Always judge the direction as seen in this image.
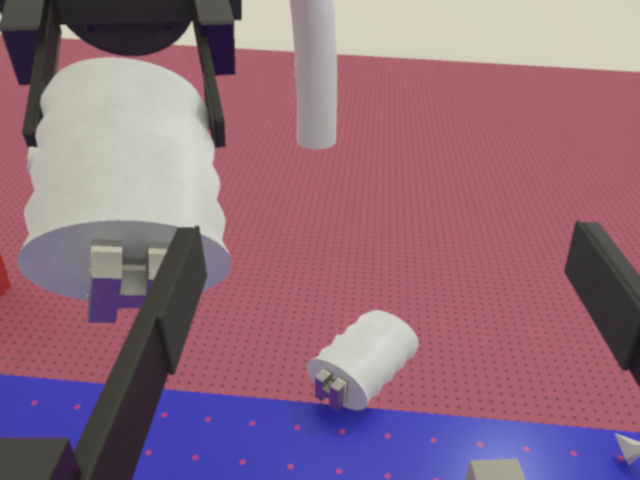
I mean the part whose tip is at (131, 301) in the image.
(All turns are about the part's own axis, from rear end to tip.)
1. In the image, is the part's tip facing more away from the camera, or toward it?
Toward
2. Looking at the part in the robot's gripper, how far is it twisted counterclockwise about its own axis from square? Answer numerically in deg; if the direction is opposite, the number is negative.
-13.6
